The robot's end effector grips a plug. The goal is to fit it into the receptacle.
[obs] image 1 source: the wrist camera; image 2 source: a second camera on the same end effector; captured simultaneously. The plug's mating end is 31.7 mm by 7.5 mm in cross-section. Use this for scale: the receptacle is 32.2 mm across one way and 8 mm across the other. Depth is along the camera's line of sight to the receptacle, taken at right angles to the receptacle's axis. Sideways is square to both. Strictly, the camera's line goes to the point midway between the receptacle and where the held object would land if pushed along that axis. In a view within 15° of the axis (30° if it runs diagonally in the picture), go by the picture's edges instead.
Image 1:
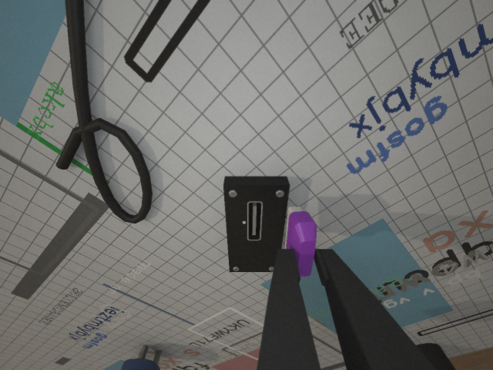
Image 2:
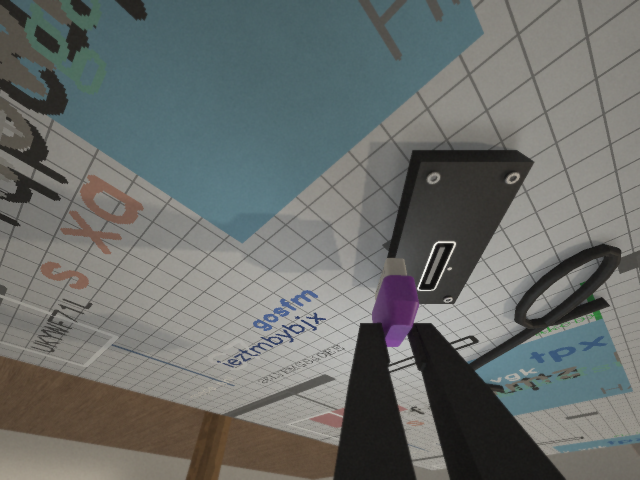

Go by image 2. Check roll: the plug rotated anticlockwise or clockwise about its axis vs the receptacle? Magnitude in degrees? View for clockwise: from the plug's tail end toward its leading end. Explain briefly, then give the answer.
Across its leading end, its midline runs from (379, 278) to (396, 278)
Matched to the receptacle, that would run from (379, 278) to (396, 278)
So it's rolled about 0°
Answer: 0°

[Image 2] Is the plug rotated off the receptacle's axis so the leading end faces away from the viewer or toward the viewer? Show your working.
If it were straight, the plug would be seen about 51° from end-on
It's seen about 58° from end-on
Its tail end leans 58 - 51 = 7° away from the viewer, so its leading end points toward the viewer
Answer: Toward

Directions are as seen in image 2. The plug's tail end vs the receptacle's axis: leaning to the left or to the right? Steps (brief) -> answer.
Leading end at (388, 278)
20 mm back along its center line: (393, 320)
If it were straight, that would be at (398, 316)
The difference has a component of 6.0 px to the left
At about 2.52 px/mm, that's 6.0 / 2.52 = 2.4 mm
Its tail end leans asin(2.4 / 20) = 7° that way, so its leading end points to the right
Answer: Left
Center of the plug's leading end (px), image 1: (292, 228)
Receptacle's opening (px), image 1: (254, 222)
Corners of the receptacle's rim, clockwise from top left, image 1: (248, 202), (261, 202), (259, 239), (248, 239)
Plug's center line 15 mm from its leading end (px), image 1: (299, 244)
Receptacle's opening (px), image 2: (435, 268)
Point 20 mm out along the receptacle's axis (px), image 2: (451, 303)
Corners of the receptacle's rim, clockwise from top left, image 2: (436, 242), (454, 242), (433, 289), (418, 289)
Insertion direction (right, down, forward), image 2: [0.00, -0.65, 0.76]
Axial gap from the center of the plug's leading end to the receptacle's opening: 6.1 mm
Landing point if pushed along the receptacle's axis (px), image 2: (385, 268)
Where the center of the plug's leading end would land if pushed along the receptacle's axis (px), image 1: (290, 221)
